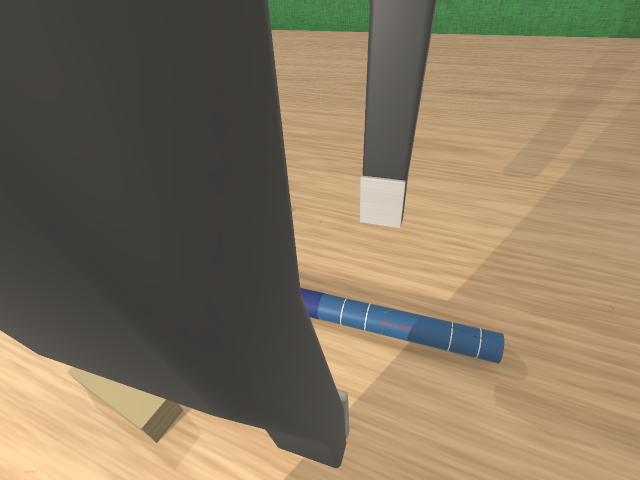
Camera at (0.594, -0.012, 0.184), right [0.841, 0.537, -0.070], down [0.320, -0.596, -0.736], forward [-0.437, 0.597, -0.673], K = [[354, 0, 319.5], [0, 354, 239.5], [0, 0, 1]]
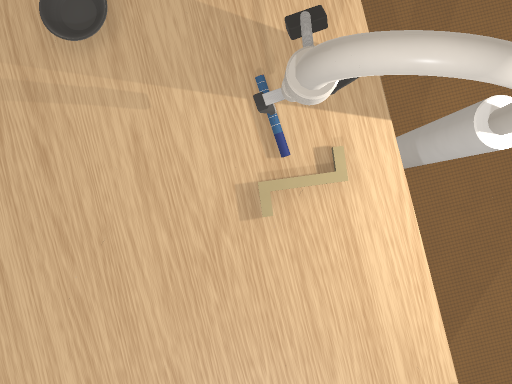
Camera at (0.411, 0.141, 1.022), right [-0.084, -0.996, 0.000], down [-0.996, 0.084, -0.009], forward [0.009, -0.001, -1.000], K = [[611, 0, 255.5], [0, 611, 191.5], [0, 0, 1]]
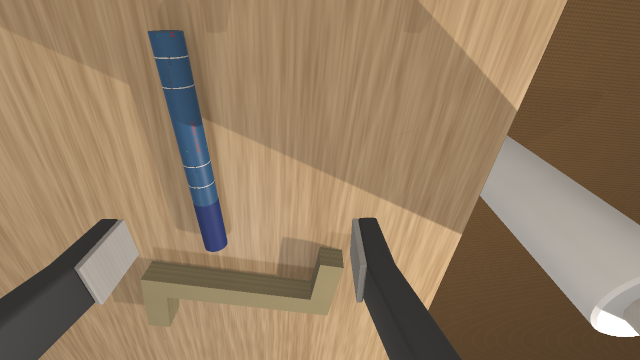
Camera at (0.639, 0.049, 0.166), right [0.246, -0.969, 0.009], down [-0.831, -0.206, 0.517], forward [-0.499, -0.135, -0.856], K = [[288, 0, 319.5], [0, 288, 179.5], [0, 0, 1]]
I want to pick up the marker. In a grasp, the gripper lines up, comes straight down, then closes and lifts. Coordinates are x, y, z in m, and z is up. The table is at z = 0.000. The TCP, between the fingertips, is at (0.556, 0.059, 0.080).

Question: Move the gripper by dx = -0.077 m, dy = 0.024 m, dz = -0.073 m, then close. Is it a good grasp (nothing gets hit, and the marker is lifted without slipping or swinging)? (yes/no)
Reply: yes

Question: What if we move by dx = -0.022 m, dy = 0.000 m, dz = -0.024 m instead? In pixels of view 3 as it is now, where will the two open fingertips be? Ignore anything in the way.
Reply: (162, 236) and (332, 235)

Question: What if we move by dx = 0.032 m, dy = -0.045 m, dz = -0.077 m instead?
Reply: (280, 121) and (426, 121)

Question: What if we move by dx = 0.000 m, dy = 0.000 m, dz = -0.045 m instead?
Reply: (179, 178) and (342, 178)

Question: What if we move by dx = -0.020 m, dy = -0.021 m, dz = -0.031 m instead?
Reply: (208, 232) and (370, 231)
